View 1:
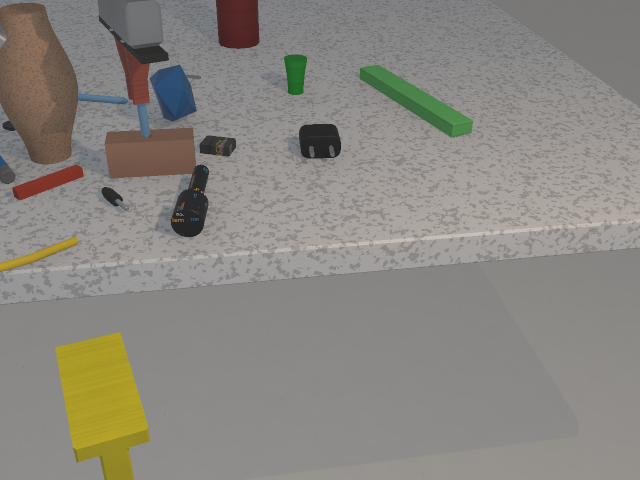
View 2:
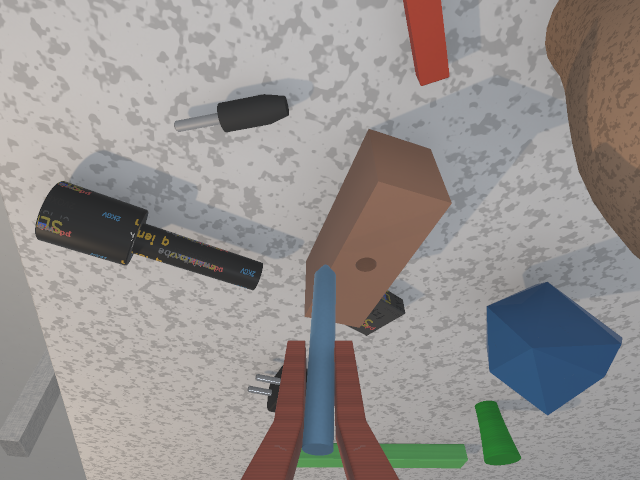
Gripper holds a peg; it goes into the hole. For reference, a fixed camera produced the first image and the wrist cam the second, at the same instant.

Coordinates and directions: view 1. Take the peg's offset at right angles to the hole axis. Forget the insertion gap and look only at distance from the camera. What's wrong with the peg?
Too close to the camera.
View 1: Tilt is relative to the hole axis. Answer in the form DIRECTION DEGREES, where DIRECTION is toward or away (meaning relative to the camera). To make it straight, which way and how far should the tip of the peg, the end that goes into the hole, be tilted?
toward 3
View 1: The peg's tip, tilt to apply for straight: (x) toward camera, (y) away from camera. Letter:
x
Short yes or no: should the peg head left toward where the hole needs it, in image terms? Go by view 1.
No
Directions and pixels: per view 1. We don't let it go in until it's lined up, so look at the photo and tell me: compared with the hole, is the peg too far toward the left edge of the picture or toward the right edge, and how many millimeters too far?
Toward the left edge, 1.3 mm
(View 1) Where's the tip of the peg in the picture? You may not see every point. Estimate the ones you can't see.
(146, 137)
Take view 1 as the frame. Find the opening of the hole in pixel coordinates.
(147, 136)
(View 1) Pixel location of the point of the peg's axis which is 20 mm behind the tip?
(143, 117)
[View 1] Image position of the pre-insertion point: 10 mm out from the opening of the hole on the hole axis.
(146, 126)
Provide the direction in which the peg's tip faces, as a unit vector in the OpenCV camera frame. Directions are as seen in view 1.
[0.00, 0.81, 0.58]
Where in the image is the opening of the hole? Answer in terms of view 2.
(366, 264)
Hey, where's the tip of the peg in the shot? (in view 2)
(325, 266)
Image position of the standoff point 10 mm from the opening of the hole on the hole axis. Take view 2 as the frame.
(368, 285)
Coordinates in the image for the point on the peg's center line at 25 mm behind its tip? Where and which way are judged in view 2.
(323, 323)
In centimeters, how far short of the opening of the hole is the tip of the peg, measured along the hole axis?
0.58 cm
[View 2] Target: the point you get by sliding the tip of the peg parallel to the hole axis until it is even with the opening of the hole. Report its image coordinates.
(325, 255)
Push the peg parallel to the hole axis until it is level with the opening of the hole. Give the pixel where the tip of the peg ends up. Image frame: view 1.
(147, 144)
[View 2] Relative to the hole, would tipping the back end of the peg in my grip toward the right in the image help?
Yes
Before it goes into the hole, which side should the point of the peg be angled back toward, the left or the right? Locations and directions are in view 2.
It should be angled back toward the left.
